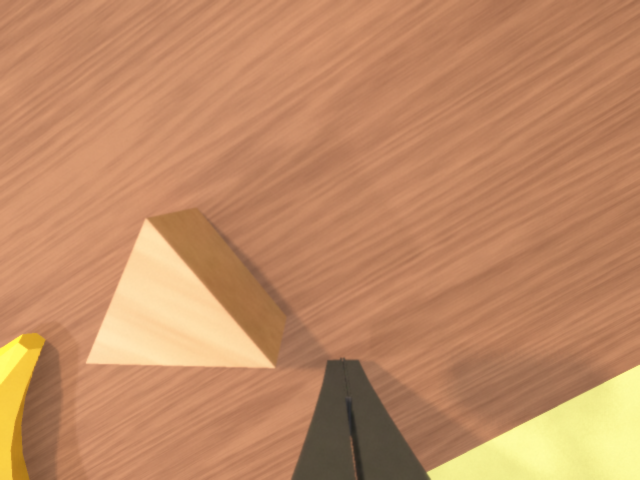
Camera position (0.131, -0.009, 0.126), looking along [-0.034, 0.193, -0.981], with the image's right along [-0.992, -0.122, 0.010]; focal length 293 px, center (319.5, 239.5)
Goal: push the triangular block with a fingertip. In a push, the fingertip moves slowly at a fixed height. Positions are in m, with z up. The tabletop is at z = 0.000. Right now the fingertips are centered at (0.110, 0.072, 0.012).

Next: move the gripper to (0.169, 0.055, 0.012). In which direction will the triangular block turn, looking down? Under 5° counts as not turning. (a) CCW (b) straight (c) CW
b

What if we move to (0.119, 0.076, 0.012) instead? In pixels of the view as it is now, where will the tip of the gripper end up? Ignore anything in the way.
(320, 381)

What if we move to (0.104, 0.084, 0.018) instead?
(354, 411)

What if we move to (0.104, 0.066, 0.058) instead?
(382, 463)

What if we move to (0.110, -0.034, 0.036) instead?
(400, 99)

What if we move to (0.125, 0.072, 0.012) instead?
(308, 370)

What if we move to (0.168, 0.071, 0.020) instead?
(203, 369)
